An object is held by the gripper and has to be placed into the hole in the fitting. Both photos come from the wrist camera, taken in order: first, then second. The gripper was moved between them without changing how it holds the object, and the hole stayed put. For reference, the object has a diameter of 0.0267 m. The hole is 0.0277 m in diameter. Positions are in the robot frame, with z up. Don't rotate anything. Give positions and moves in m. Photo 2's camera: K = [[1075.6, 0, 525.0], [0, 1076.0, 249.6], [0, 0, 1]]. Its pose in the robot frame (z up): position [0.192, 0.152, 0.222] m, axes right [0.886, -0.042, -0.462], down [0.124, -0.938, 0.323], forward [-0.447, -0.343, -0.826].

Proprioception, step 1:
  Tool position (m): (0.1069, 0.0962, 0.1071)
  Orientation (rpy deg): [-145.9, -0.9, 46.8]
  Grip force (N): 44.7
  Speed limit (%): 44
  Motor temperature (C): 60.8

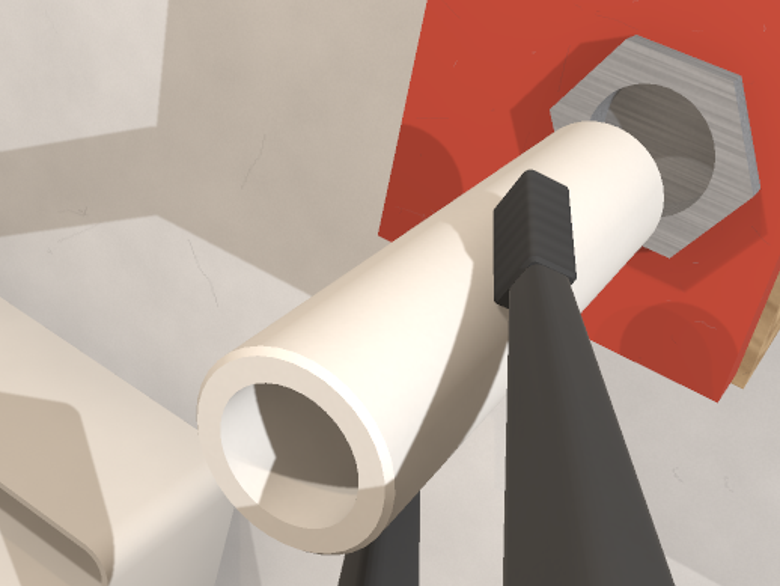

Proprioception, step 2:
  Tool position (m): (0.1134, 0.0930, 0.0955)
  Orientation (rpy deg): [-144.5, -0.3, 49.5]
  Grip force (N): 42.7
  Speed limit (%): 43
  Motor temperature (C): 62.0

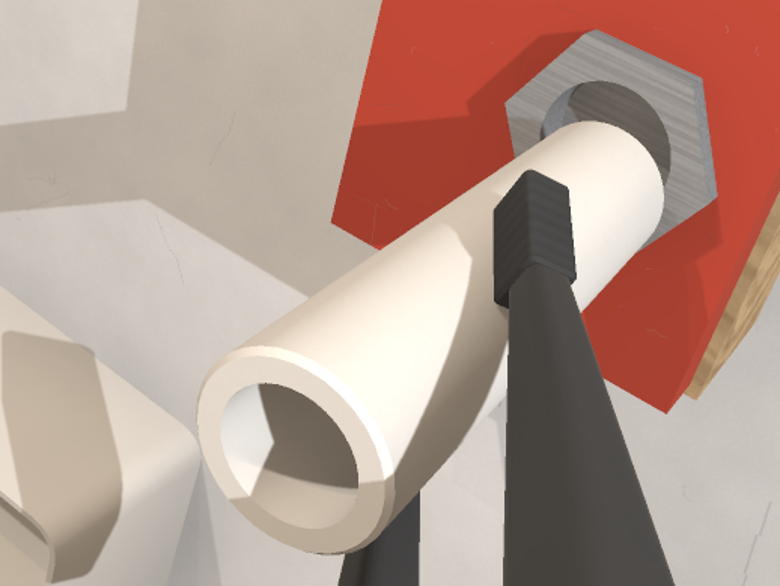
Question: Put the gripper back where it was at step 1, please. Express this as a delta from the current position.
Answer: (-0.0065, 0.0032, 0.0116)
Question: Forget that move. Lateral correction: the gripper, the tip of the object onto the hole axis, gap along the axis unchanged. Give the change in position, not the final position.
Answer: (-0.0021, 0.0051, 0.0000)
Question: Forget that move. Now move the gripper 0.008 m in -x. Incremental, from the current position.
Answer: (-0.0080, 0.0000, 0.0000)
